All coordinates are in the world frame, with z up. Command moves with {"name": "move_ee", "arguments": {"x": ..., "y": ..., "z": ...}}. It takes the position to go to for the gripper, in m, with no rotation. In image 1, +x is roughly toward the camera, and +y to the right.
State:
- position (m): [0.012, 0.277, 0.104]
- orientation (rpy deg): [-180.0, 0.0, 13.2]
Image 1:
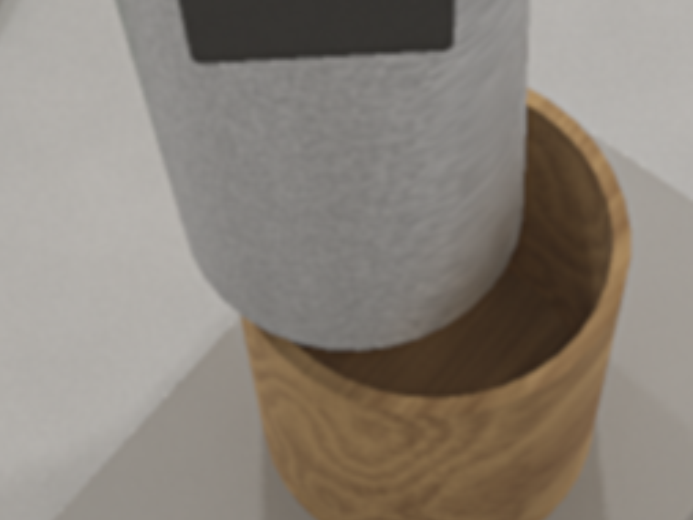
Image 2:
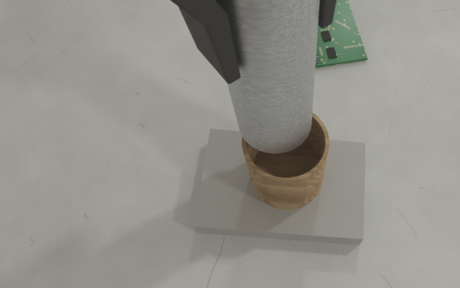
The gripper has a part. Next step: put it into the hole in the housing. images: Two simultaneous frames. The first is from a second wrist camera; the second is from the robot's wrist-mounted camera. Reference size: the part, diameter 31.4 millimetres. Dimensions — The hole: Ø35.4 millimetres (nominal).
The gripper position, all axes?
[0.012, 0.277, 0.104]
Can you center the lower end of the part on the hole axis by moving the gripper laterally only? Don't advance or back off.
{"name": "move_ee", "arguments": {"x": 0.010, "y": 0.284, "z": 0.104}}
